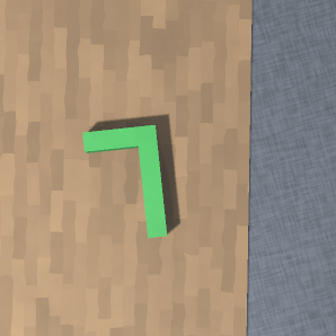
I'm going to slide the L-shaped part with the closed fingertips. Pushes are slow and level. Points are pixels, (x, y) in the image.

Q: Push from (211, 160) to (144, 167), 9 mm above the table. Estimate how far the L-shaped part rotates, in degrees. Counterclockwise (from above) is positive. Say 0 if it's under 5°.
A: 0

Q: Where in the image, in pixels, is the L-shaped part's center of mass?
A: (138, 168)
